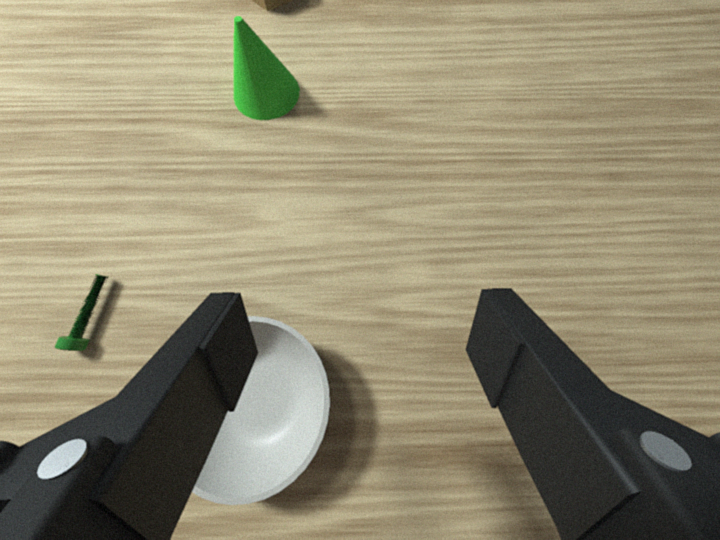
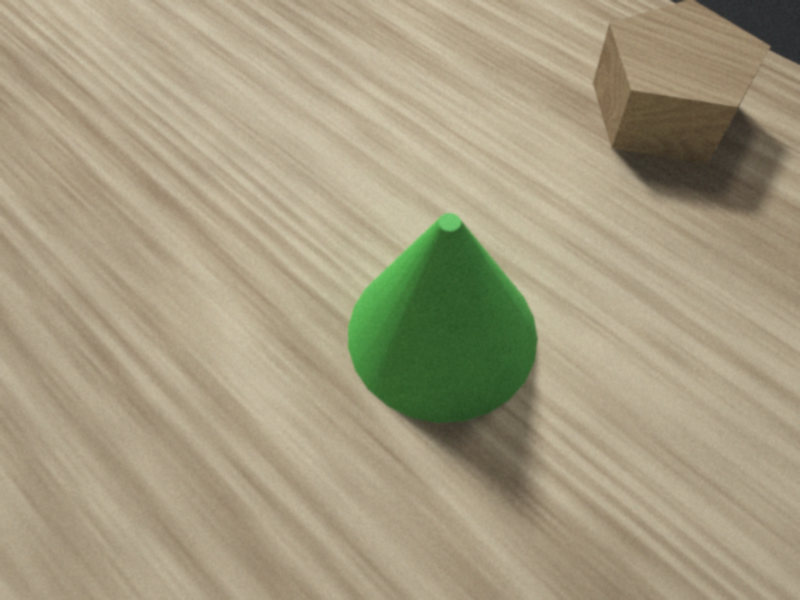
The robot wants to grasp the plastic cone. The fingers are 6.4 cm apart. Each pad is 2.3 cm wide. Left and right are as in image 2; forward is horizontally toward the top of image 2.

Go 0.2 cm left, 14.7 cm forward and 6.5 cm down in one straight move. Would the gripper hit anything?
No.
